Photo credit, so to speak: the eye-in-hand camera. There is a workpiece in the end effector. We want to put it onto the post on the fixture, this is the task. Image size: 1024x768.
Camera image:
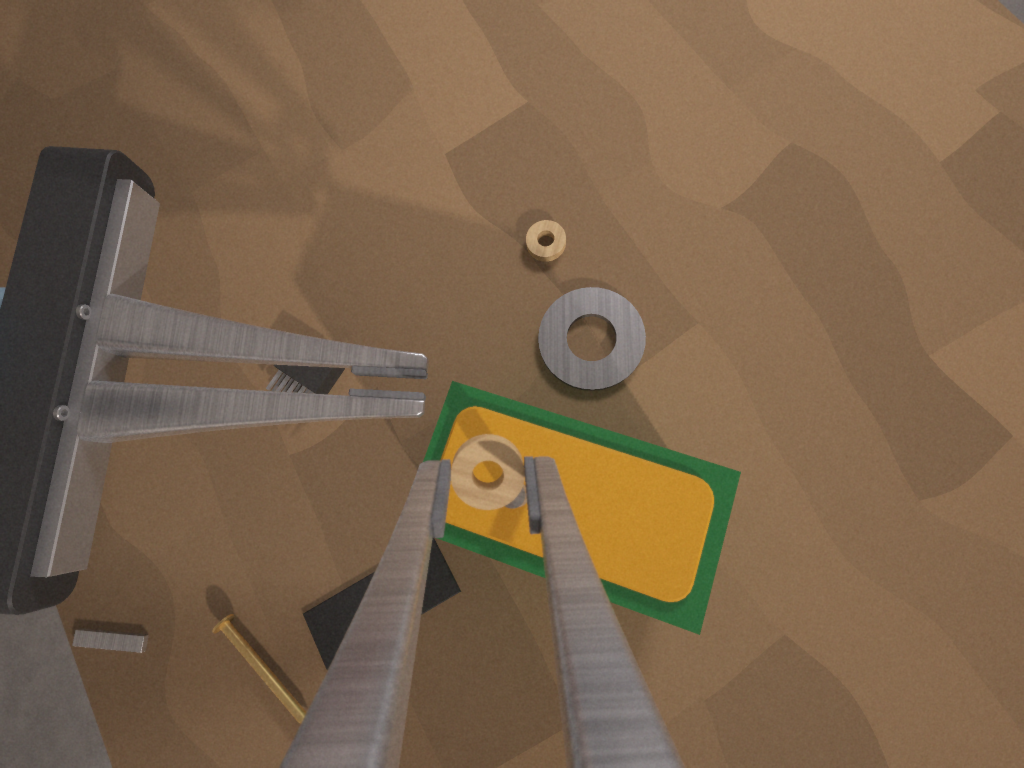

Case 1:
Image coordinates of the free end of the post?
(512, 495)

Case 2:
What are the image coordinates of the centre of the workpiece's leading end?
(487, 467)

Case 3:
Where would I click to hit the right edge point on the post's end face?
(525, 495)

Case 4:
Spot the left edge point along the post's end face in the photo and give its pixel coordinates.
(499, 495)

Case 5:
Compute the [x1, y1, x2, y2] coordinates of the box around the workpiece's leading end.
[452, 434, 523, 500]

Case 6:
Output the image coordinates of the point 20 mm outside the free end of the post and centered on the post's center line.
(504, 495)

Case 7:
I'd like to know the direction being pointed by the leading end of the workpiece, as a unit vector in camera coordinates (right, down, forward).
[-0.04, -0.22, 0.98]

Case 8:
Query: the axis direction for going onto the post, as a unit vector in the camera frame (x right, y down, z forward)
[0.09, 0.21, 0.97]

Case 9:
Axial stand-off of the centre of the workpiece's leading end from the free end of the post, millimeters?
Unclear when looking along the axis: about 0 to 14 mm. A look from the side would help.

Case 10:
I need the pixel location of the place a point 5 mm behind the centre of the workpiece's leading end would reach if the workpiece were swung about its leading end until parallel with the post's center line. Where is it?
(485, 467)

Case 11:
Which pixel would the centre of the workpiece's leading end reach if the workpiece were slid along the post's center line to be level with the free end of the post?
(490, 468)

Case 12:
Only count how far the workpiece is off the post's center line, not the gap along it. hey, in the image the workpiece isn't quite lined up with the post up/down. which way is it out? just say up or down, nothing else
up

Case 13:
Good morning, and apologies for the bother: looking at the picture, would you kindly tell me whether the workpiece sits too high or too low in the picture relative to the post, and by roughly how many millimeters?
Too high, by 7.4 mm

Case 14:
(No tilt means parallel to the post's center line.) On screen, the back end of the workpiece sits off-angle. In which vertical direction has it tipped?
Down

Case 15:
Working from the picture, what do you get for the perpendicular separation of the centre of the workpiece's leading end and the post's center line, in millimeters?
9.7 mm
